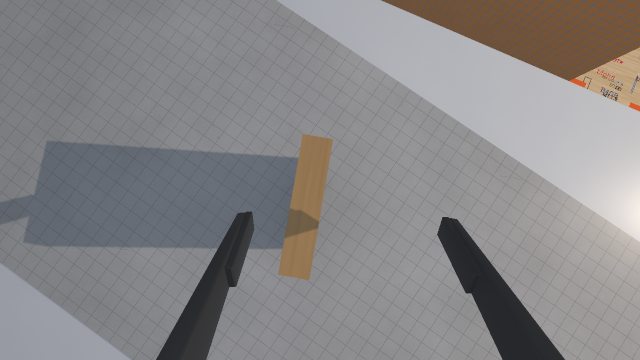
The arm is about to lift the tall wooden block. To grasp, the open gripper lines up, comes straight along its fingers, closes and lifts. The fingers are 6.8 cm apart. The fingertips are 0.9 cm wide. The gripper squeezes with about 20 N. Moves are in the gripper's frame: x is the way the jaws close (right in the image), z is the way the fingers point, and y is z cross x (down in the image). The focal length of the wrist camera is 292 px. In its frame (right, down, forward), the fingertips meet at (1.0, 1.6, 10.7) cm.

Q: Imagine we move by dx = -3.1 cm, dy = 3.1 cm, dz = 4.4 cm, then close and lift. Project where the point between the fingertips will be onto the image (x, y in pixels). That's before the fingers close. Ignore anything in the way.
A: (281, 213)

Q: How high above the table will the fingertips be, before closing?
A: 4.5 cm

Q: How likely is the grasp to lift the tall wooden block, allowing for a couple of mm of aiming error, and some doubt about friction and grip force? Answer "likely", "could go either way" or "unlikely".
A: likely

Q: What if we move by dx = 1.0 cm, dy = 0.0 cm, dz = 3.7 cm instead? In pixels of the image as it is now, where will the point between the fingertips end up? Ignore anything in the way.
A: (362, 172)

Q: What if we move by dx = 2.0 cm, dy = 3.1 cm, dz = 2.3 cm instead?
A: (380, 242)

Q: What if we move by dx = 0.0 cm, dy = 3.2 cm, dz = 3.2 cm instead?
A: (338, 231)

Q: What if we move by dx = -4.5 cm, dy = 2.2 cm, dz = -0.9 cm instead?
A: (224, 279)

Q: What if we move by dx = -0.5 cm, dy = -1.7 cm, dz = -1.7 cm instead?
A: (336, 213)

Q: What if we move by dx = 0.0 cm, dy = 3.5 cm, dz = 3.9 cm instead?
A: (337, 226)

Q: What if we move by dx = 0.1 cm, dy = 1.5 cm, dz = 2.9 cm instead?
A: (342, 207)

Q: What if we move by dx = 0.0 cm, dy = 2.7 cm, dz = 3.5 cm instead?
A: (338, 219)
